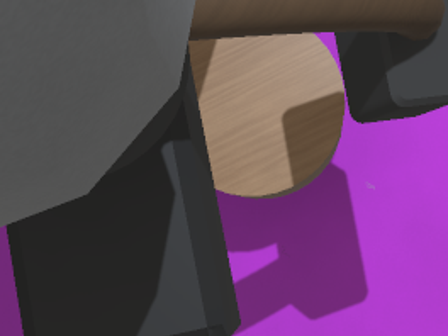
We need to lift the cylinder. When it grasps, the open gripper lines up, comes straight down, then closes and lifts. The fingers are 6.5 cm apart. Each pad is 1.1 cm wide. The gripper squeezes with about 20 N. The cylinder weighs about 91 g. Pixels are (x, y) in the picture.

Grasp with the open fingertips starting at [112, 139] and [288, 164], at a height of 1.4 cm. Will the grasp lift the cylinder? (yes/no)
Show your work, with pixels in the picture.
Way in: a finger hits the cylinder at [287, 143].
Answer: no
